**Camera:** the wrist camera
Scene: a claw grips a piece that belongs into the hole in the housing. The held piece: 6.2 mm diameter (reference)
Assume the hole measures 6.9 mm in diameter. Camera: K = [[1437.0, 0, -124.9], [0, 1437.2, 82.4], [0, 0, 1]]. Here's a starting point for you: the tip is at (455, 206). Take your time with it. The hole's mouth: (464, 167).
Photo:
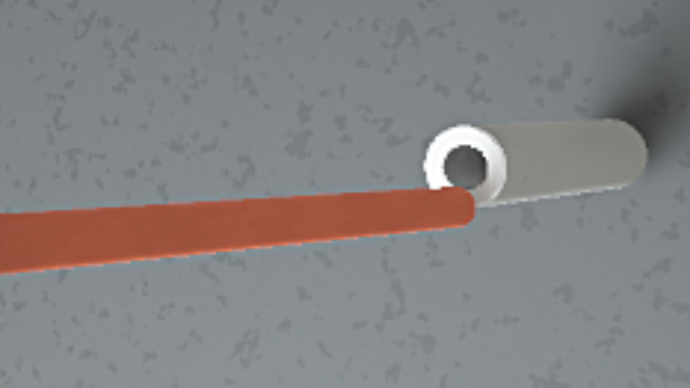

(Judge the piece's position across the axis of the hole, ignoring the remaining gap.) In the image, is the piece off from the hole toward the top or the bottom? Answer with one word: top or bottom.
bottom
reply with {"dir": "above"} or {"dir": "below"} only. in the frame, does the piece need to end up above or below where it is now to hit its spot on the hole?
{"dir": "above"}
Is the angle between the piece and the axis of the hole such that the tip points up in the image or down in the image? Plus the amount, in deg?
Down, 1.3 degrees
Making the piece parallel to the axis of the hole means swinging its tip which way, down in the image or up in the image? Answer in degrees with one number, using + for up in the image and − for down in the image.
1.3
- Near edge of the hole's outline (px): (486, 164)
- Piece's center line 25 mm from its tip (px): (375, 213)
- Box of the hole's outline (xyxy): [442, 144, 486, 189]
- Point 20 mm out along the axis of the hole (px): (403, 172)
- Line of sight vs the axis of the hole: 24.1 degrees
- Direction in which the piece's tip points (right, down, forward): [0.73, 0.02, 0.68]
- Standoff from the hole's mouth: 3.3 mm
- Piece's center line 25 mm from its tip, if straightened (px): (376, 217)
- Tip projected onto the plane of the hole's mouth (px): (465, 205)
